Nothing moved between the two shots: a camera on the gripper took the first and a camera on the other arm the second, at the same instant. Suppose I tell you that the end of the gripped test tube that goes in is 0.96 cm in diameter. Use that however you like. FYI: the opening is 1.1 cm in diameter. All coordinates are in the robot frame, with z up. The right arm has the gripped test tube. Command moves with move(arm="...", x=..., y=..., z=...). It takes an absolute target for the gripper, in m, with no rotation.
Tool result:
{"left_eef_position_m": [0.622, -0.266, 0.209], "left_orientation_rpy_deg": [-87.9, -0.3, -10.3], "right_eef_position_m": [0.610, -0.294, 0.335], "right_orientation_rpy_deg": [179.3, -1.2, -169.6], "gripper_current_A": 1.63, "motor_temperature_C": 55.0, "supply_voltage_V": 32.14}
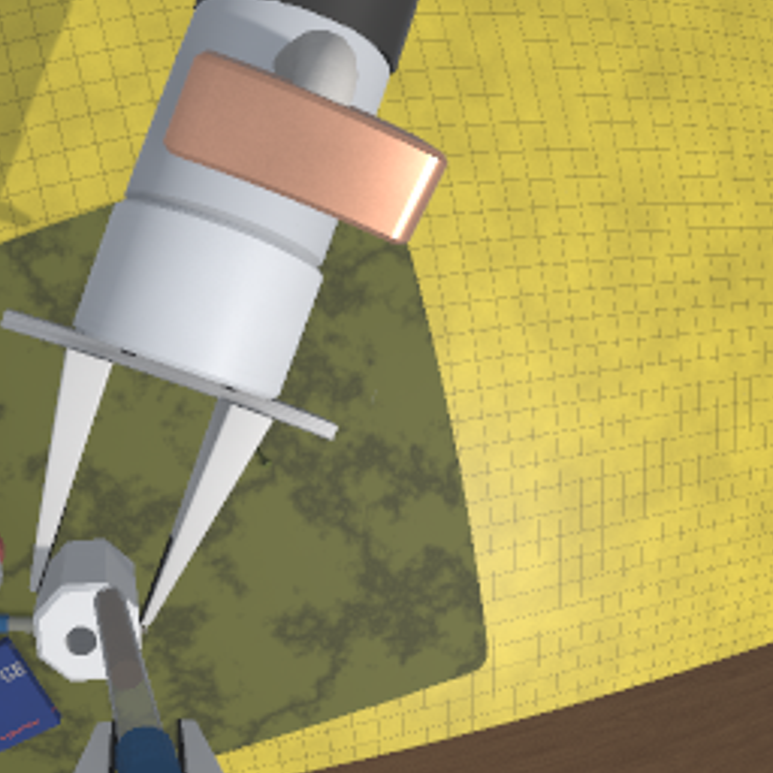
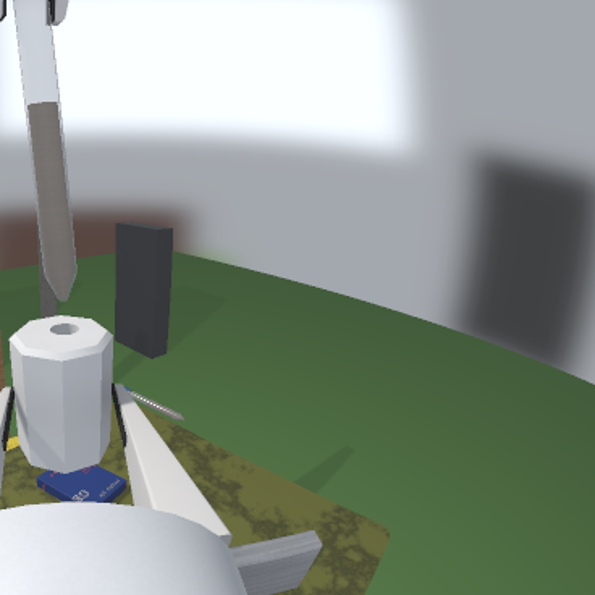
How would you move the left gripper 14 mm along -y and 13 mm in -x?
move(arm="left", x=0.609, y=-0.280, z=0.209)
